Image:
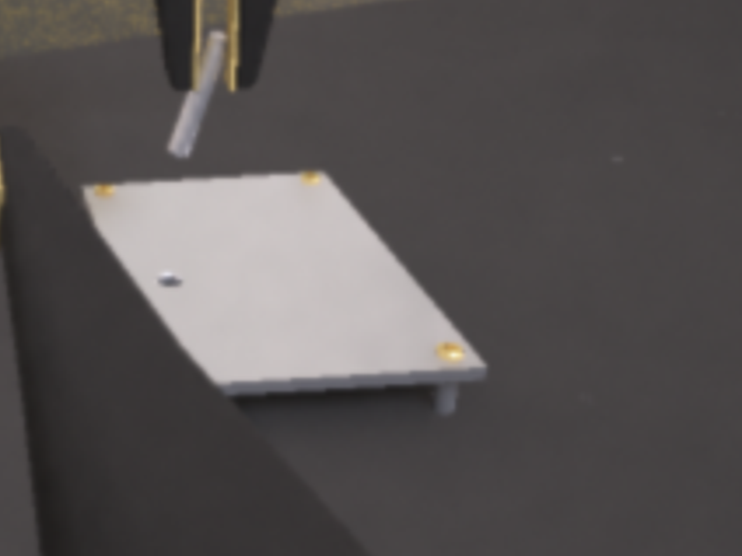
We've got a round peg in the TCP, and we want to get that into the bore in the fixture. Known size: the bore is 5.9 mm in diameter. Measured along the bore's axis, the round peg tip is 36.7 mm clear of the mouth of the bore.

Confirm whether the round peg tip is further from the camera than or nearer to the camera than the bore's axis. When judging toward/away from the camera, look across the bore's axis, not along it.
Nearer
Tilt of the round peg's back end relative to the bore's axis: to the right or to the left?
Right
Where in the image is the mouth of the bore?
[169, 280]
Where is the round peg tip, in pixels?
[177, 153]
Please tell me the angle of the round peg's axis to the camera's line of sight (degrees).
74
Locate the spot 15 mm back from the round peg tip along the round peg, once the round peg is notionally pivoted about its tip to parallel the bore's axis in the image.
[179, 90]
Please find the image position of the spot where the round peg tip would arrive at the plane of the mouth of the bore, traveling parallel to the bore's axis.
[173, 293]
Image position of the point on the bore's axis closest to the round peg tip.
[174, 142]
